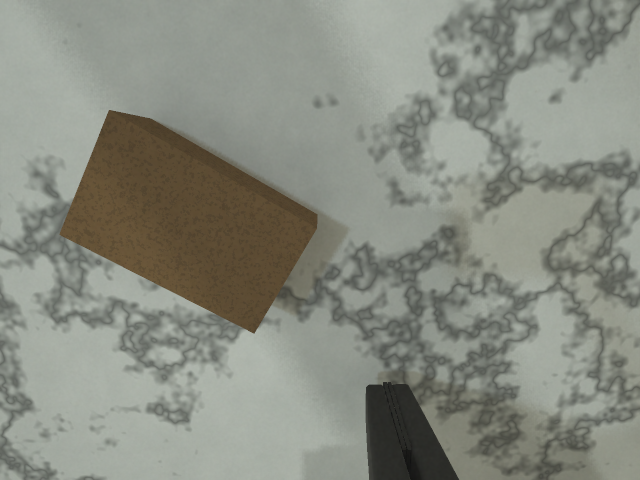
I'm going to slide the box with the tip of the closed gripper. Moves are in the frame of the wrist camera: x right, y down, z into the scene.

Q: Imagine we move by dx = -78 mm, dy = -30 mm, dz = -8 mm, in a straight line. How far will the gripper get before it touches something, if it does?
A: All the way
